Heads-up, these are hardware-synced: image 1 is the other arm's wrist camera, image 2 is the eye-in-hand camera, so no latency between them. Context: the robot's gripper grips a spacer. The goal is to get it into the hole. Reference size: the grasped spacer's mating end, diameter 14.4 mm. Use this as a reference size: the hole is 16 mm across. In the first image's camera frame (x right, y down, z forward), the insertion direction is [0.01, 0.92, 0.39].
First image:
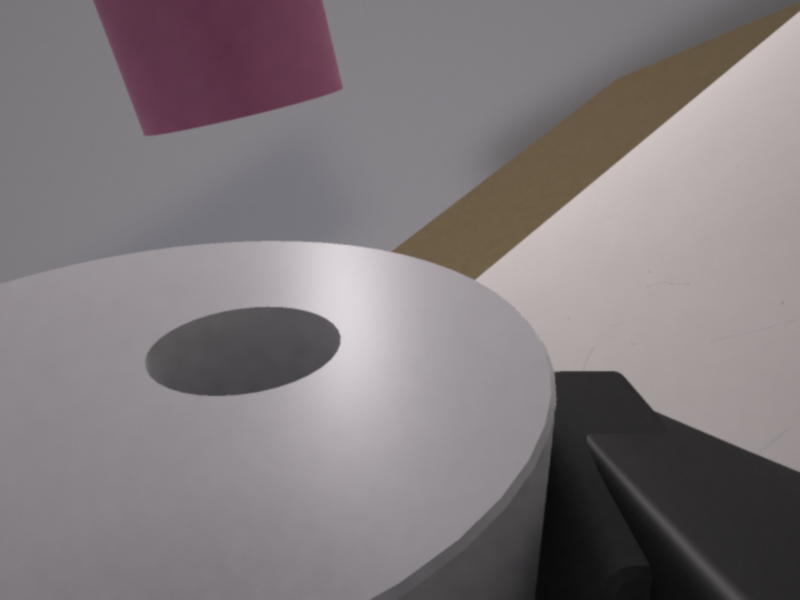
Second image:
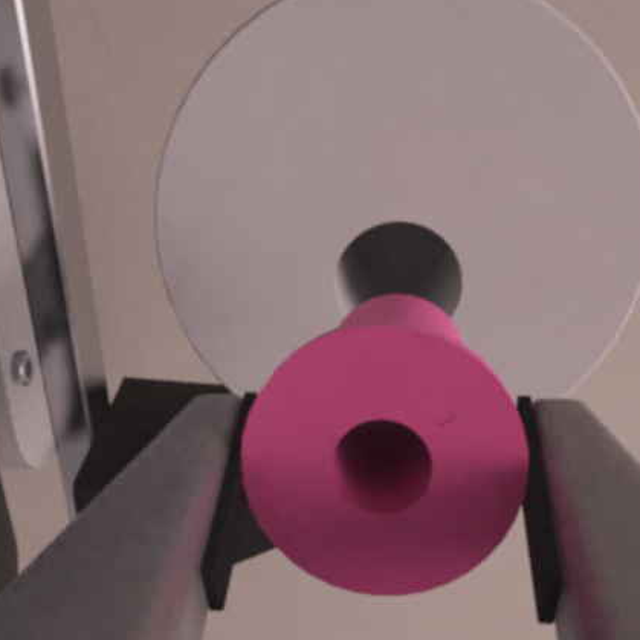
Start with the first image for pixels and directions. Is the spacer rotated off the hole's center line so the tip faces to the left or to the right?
right
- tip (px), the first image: (246, 110)
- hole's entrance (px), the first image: (246, 344)
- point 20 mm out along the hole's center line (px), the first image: (213, 95)
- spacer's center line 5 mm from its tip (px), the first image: (223, 35)
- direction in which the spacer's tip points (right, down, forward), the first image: [0.20, 0.89, 0.40]
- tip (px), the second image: (396, 362)
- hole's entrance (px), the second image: (397, 285)
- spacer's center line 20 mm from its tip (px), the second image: (388, 415)
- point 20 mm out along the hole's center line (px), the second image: (395, 346)
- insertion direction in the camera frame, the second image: [0.10, -0.46, 0.88]
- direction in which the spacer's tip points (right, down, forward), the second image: [0.12, -0.29, 0.95]
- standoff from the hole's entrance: 19.0 mm
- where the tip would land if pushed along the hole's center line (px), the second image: (398, 301)
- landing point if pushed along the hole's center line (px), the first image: (272, 343)
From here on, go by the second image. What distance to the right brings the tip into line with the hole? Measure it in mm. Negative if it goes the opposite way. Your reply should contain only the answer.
-0.2
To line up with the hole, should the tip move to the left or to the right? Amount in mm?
0.2 mm left
